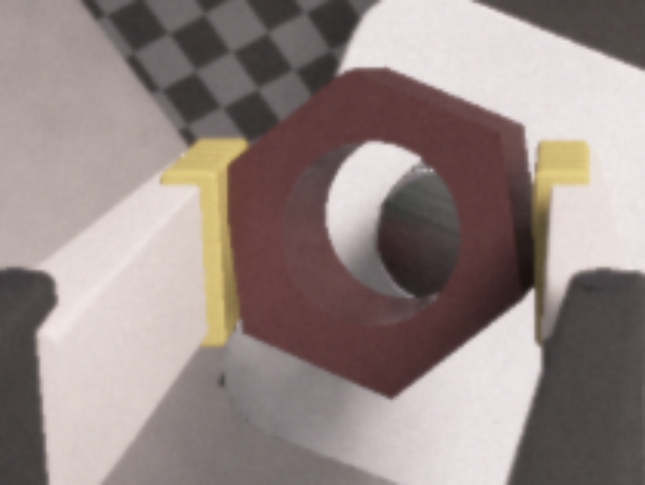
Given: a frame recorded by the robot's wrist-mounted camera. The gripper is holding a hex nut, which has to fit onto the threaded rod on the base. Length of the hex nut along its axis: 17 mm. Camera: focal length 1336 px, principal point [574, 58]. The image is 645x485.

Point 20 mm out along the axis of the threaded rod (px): [435, 260]
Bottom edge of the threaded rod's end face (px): [443, 303]
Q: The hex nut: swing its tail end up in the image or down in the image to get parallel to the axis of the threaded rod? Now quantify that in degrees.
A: 0°
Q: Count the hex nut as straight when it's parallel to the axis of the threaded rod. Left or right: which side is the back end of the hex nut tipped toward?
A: Left
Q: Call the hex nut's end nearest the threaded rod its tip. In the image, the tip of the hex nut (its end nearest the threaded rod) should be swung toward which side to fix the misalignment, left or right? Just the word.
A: left
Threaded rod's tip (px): [443, 238]
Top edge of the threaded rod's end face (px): [443, 172]
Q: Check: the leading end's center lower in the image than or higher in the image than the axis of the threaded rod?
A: Higher
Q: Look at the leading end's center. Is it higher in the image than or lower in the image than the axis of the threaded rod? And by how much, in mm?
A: 5.7 mm higher
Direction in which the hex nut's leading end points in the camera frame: [0.12, -0.01, 0.99]
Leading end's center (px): [407, 215]
